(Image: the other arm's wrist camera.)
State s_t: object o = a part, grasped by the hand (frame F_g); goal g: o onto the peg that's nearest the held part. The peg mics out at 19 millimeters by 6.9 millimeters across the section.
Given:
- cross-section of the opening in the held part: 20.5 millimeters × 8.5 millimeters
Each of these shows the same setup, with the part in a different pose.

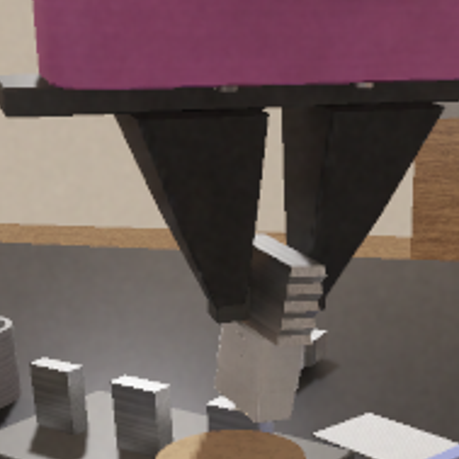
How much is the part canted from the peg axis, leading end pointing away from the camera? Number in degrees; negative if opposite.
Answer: 5
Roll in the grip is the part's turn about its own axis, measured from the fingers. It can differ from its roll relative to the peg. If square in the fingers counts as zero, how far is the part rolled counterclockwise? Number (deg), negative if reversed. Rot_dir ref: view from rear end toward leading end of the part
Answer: 10
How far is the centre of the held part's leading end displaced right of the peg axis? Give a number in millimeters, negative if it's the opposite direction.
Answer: 3.5
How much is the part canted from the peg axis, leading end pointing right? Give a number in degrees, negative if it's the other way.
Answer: -10

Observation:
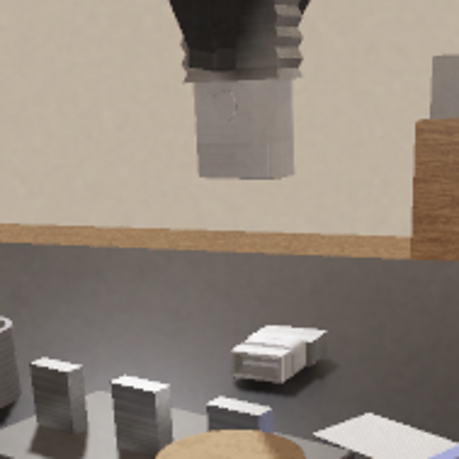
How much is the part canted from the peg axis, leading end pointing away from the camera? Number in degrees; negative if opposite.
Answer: 1
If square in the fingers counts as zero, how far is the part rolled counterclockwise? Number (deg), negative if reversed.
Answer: 0
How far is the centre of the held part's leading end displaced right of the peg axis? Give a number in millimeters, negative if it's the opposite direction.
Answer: 4.1
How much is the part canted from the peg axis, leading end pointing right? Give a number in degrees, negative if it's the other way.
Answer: 1

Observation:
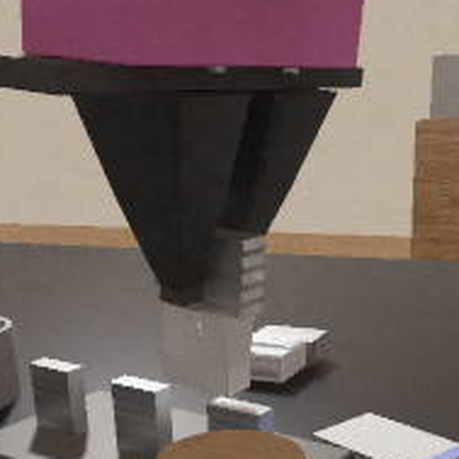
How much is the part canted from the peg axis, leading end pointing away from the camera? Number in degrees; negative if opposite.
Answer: 3
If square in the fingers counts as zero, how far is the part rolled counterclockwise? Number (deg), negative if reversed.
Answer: 0
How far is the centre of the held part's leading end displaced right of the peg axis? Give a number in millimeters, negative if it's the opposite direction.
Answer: -9.5
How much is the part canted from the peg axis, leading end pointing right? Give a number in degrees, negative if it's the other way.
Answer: -4

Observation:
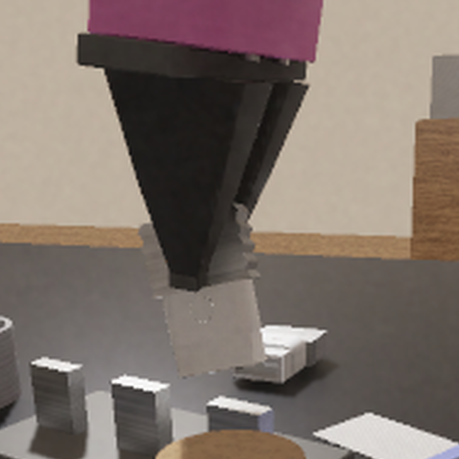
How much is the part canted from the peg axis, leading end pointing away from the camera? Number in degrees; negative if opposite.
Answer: -14
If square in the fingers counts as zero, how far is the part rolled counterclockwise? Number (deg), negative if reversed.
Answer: 1
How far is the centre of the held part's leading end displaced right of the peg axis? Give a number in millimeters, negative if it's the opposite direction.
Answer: -4.2
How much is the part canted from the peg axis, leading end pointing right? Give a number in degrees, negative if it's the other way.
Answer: 9
